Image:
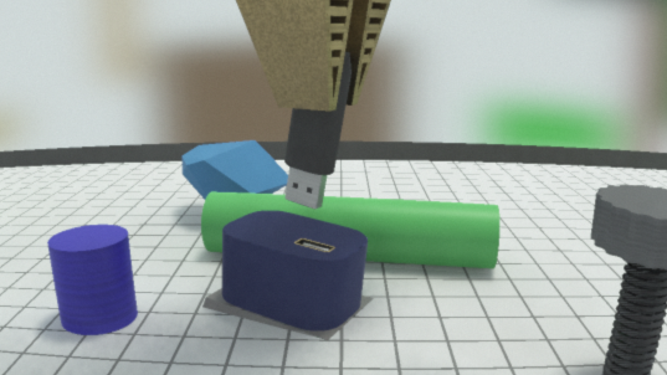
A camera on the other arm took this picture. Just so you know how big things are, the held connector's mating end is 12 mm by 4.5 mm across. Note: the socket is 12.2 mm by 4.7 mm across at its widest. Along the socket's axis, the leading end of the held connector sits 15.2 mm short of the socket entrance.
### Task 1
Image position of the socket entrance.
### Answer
[314, 245]
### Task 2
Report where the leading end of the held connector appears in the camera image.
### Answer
[303, 203]
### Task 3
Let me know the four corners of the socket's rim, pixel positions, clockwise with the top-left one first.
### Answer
[295, 243], [302, 239], [333, 247], [327, 251]
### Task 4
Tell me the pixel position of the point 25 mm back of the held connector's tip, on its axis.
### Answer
[315, 129]
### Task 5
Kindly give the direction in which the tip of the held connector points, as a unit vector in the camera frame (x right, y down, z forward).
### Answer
[-0.14, 0.91, 0.39]
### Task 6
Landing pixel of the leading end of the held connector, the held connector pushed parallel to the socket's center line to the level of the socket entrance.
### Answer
[300, 245]
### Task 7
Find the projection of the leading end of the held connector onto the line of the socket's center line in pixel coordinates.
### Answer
[317, 202]
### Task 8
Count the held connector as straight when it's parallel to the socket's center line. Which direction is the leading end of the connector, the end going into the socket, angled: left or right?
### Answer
left
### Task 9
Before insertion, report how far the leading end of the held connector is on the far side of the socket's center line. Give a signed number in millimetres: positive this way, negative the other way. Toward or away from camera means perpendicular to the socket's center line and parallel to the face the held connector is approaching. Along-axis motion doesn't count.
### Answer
-1
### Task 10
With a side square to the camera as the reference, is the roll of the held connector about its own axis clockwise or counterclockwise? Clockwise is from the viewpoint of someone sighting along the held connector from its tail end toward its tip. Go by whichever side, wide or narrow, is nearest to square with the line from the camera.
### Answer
clockwise
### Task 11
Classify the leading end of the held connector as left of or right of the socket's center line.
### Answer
left
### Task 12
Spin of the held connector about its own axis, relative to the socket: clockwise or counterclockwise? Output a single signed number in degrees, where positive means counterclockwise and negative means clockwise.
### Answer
-1
